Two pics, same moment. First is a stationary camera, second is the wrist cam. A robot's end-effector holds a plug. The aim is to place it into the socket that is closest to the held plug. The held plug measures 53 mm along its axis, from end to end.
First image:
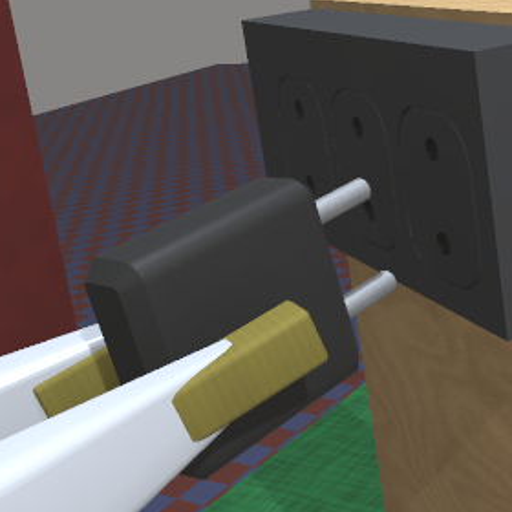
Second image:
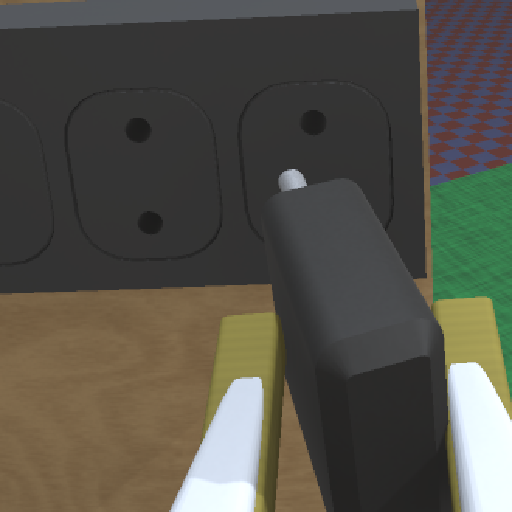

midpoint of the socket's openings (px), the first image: (437,197)
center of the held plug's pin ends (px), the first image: (377,234)
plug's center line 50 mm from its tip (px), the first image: (150,369)
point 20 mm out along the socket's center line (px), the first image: (342,224)
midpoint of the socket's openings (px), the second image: (316,170)
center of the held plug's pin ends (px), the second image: (296,225)
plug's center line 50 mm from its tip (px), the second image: (389,449)
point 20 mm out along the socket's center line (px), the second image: (310,221)
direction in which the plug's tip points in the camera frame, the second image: [-0.27, -0.36, 0.89]
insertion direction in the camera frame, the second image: [0.02, -0.28, 0.96]
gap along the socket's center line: 12 mm
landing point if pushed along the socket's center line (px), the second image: (300,194)
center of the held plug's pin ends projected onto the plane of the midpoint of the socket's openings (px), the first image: (432,217)
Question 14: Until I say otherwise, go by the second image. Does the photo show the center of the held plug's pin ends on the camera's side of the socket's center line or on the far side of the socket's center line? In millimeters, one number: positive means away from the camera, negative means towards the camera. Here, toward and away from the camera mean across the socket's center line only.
5
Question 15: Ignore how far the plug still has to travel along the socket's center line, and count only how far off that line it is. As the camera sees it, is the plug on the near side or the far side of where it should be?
the far side
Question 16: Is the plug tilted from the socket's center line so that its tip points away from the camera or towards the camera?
towards
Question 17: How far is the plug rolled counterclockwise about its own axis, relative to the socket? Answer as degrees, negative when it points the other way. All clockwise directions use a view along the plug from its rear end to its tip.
3
